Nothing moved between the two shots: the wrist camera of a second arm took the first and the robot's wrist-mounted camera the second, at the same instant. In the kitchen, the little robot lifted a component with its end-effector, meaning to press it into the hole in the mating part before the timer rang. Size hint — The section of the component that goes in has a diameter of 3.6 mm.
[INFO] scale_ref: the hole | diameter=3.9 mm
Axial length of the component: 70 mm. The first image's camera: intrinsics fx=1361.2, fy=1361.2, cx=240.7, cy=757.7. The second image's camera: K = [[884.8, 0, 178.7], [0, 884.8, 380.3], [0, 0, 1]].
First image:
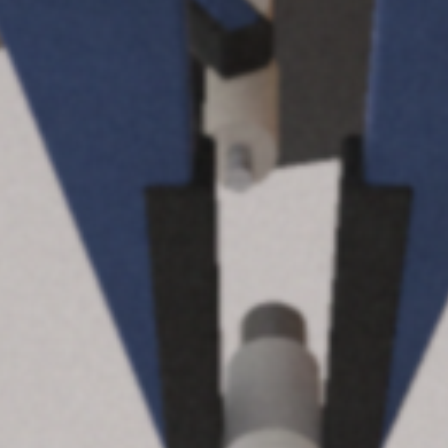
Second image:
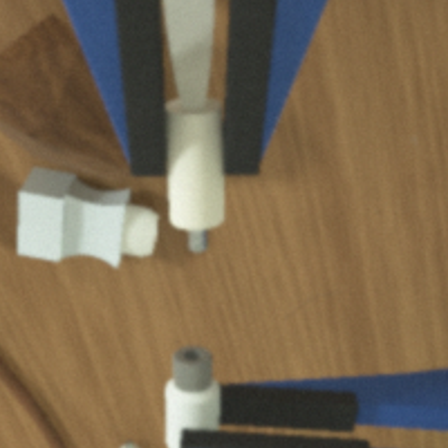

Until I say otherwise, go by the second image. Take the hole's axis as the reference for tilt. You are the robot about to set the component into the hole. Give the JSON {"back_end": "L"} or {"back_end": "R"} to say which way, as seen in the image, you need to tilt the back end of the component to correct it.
{"back_end": "R"}
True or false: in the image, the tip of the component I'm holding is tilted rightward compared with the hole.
True
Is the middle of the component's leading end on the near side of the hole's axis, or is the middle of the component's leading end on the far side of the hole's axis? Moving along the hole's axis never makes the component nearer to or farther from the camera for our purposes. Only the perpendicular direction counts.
near side
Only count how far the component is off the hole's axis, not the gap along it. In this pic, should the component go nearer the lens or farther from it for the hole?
Farther
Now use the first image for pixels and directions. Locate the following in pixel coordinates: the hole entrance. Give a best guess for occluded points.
(273, 327)
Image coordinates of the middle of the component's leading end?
(239, 181)
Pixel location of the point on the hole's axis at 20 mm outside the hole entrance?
(273, 219)
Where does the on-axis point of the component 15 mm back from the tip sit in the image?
(241, 114)
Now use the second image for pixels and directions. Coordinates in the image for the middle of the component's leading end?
(198, 247)
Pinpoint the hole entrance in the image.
(192, 355)
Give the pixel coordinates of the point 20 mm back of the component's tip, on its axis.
(194, 140)
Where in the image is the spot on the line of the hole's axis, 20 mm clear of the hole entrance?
(192, 266)
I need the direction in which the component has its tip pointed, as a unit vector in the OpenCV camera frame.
[0.05, 0.83, 0.56]
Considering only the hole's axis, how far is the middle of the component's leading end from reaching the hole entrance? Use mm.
26.1 mm
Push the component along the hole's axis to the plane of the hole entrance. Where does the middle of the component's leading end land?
(198, 366)
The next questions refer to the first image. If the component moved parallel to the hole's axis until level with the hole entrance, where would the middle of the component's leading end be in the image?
(235, 319)
